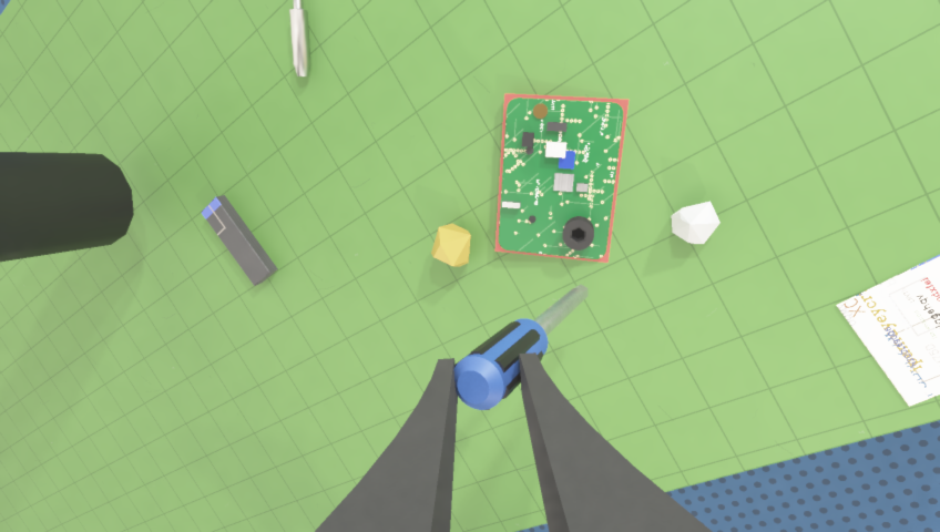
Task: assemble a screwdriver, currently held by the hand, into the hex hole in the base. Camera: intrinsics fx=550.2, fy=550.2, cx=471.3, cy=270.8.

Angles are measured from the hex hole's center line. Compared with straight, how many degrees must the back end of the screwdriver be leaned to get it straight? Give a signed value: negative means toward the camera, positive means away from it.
+5.3°

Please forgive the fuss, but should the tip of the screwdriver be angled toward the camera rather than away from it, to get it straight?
Yes

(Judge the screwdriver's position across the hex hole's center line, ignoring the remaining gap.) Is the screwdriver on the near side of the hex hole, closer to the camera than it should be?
No

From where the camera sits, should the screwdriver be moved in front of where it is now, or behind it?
in front

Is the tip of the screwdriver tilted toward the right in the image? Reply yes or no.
yes

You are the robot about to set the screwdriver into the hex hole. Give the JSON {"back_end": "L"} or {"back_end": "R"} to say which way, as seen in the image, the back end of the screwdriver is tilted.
{"back_end": "L"}

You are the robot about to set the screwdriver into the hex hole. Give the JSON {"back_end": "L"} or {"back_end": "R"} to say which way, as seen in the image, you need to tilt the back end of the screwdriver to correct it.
{"back_end": "R"}

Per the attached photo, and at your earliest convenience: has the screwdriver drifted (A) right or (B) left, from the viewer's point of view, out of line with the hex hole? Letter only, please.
A

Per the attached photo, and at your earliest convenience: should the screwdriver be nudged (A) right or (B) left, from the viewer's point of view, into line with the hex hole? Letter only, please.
B

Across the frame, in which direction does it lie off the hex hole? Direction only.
right

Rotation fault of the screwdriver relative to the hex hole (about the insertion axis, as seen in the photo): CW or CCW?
CCW
